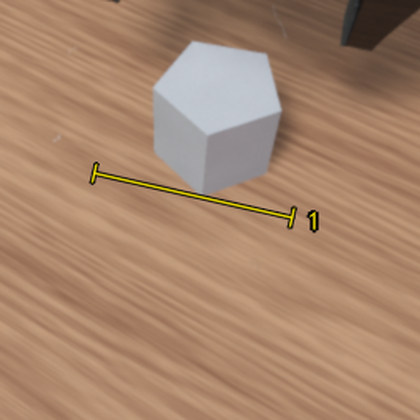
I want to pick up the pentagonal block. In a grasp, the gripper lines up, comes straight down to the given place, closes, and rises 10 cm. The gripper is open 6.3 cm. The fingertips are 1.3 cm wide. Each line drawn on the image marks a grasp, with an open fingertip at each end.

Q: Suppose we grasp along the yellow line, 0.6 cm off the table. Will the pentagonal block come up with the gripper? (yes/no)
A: no
